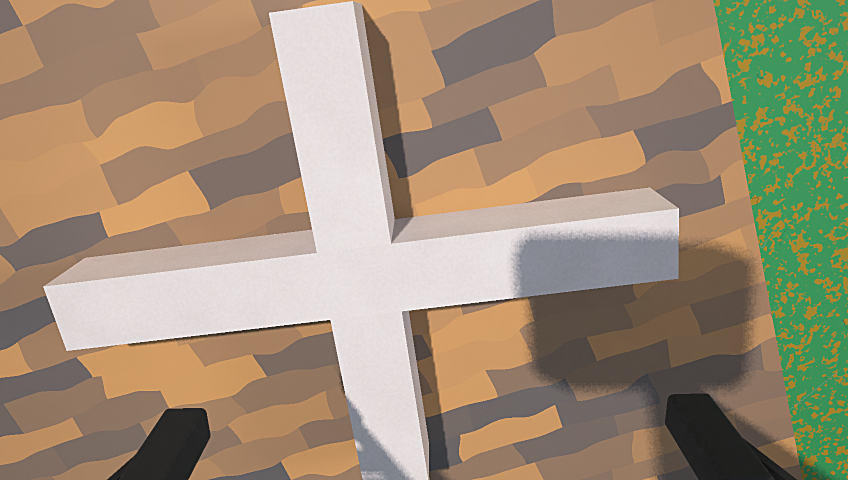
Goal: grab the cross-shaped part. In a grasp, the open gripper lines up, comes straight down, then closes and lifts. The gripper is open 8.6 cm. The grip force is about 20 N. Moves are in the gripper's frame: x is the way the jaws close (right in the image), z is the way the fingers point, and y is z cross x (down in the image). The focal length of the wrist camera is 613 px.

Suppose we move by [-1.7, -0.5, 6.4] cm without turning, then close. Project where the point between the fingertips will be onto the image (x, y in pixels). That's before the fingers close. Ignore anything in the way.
[371, 269]

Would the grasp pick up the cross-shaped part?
No.

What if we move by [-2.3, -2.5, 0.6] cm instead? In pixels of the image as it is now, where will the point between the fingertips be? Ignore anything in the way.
[306, 284]

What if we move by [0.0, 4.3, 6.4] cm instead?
[436, 411]

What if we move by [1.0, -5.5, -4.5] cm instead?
[542, 194]

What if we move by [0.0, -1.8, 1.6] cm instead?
[432, 292]
